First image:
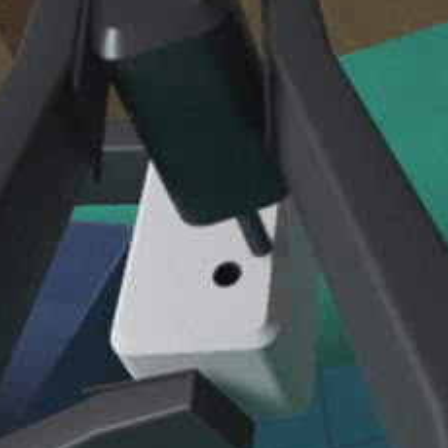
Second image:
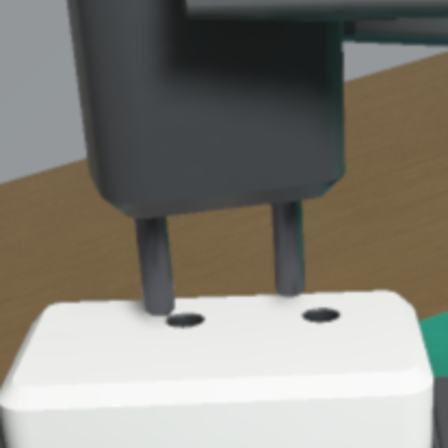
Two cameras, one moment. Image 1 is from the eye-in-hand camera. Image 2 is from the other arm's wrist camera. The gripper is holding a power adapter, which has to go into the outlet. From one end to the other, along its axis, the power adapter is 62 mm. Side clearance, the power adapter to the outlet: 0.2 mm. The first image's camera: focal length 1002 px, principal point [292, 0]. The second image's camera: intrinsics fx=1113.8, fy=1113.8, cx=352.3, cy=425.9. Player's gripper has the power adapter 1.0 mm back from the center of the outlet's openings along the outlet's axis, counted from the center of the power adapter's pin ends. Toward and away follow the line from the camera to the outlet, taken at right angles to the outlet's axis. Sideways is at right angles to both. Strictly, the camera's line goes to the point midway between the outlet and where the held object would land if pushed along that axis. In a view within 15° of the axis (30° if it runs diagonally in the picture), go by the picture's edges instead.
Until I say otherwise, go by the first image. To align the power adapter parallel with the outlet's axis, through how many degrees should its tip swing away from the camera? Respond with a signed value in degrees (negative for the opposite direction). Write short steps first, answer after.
If it were straight, the power adapter would be seen about 40° from end-on
It's seen about 40° from end-on
Its back end leans 40 - 40 = 0°
So: 0
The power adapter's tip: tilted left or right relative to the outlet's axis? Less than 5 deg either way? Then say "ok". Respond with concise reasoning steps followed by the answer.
Tip at [253, 208]
50 mm back along its center line: [172, 19]
If it were straight, that would be at [172, 19]
The difference has a component of 0.0 px right
At about 6.37 px/mm, that's 0.0 / 6.37 = 0.0 mm
Its back end leans asin(0.0 / 50) = 0° that way
So: ok
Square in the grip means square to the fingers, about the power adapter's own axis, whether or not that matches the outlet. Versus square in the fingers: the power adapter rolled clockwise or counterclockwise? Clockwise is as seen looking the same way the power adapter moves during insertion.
Counterclockwise
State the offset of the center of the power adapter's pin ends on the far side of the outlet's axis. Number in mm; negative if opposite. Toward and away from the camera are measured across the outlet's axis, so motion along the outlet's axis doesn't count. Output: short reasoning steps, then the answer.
The first image: tip at [253, 208], outlet at [233, 230]
The second image: tip at [226, 302], outlet at [253, 317]
Let g be the gap along the axis, d the offset away from the first image's camera, and s the offset to the right in the first image
s ≈ 5.0 mm
In the first image it looks 1.9 mm out along the axis: 0.63 g + 0.77 d - 0.02 s = 1.9
In the second image it looks 2.4 mm out along the axis: 0.92 g - 0.15 d + 0.36 s = 2.4
Solving: g = 0.9 mm, d = 1.8 mm
So: 1.8
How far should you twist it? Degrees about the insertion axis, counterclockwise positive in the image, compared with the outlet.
-16
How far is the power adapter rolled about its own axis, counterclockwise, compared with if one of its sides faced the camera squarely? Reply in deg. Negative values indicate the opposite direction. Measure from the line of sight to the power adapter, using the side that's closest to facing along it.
-9
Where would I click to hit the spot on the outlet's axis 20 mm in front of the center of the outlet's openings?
[202, 163]
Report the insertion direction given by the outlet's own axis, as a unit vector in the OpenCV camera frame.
[0.23, 0.73, 0.64]
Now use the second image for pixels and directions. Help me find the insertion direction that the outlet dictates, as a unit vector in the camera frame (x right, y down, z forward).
[0.02, 0.88, 0.48]
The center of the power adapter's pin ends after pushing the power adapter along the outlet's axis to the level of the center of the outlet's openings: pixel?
[227, 308]
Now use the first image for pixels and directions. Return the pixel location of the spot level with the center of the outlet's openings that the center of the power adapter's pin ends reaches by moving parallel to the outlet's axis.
[254, 211]
